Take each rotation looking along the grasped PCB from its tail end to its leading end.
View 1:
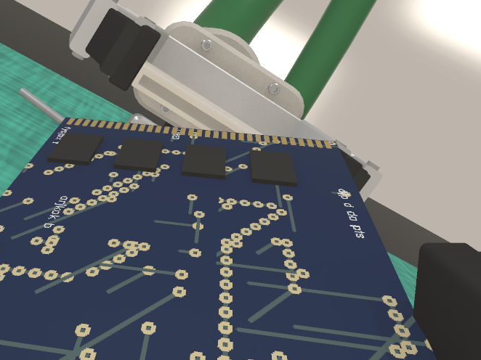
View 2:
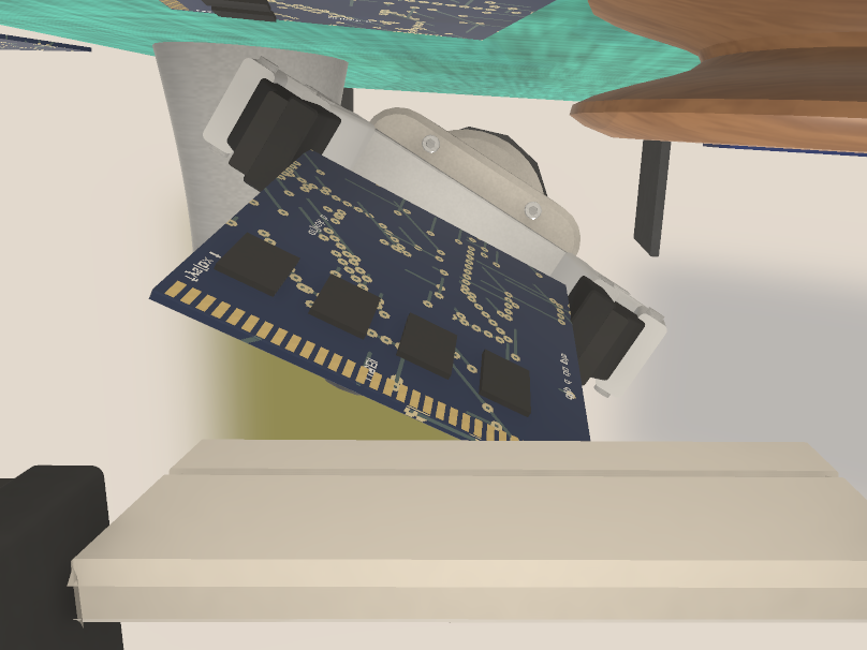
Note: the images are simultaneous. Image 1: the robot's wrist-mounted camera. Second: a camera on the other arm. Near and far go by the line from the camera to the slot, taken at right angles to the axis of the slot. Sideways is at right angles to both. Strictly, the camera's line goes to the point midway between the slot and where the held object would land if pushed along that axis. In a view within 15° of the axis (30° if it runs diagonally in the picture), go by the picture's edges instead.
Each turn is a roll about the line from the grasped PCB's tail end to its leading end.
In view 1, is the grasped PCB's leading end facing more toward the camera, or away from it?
away
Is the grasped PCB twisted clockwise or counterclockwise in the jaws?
clockwise
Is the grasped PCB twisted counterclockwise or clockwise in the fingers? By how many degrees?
clockwise, 2°
